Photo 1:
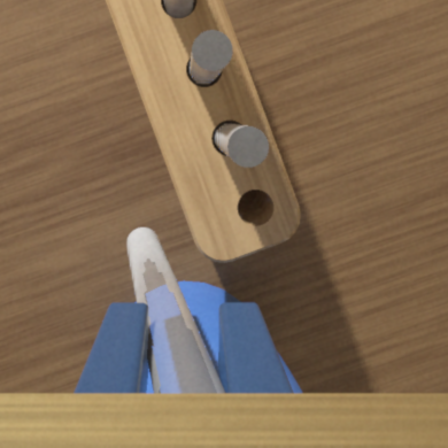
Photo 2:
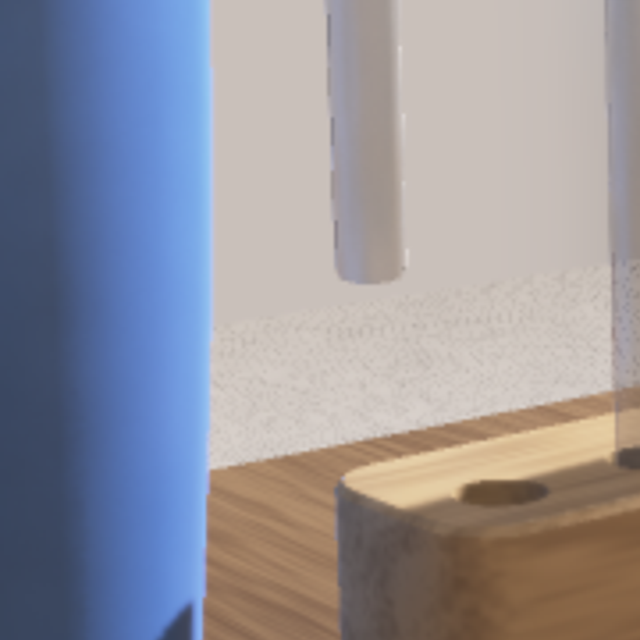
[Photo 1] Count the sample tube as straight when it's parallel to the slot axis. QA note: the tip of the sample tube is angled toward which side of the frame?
Left
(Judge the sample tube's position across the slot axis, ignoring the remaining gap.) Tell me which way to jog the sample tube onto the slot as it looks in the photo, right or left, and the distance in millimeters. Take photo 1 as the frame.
Right, 30.9 millimeters
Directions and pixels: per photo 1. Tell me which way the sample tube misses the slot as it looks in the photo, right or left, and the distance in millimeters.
Left, 30.9 millimeters
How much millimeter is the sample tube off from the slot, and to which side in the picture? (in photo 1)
30.9 mm to the left
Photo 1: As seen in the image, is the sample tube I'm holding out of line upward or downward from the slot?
downward
